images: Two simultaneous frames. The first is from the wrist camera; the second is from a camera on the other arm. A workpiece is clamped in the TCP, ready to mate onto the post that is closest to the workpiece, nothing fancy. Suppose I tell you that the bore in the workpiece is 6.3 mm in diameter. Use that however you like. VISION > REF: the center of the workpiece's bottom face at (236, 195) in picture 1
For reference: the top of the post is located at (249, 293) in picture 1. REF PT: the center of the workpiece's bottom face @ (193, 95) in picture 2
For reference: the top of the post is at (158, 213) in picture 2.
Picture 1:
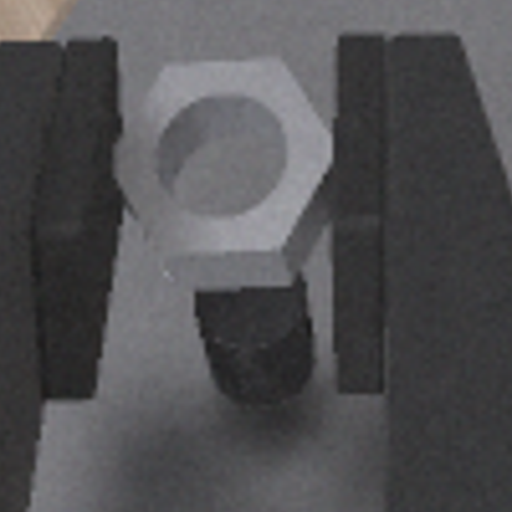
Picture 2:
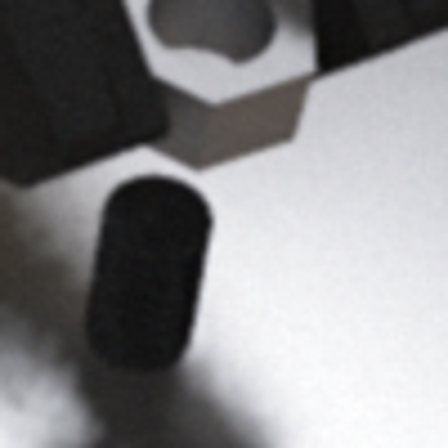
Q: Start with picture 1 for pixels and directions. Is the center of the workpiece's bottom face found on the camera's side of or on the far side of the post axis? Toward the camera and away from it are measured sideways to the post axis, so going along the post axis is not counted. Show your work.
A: Picture 1: lower end at (236, 195), post at (249, 293)
Picture 2: lower end at (193, 95), post at (158, 213)
Let g be the gap along the axis, d the offset away from picture 1's camera, and s the offset to the right in picture 1
s ≈ 0.3 mm
In picture 1 it looks 4.7 mm out along the axis: 0.35 g + 0.94 d = 4.7
In picture 2 it looks 5.9 mm out along the axis: 0.66 g - 0.49 d - 0.57 s = 5.9
Solving: g = 10.1 mm, d = 1.2 mm
=> far side
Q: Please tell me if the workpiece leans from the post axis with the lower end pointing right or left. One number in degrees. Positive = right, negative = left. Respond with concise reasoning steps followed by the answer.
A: Lower end at (236, 195)
10 mm back along its center line: (207, 114)
If it were straight, that would be at (220, 113)
The difference has a component of 12.4 px left
At about 21.96 px/mm, that's 12.4 / 21.96 = 0.6 mm
Its back end leans asin(0.6 / 10) = 3° that way, so its lower end points right
=> +3
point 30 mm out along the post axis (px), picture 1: (200, 48)
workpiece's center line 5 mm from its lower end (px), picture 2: (210, 21)
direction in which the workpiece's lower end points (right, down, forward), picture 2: [-0.04, 0.64, 0.77]
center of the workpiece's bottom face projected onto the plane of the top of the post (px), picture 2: (169, 230)
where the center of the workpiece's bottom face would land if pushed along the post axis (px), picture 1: (250, 270)
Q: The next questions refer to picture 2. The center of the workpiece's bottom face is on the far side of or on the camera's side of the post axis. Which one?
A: camera's side
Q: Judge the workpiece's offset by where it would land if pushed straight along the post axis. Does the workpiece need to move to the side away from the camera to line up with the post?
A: Yes
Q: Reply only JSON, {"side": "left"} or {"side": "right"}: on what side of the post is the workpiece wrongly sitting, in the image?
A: {"side": "right"}
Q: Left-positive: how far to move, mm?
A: 0.7 mm
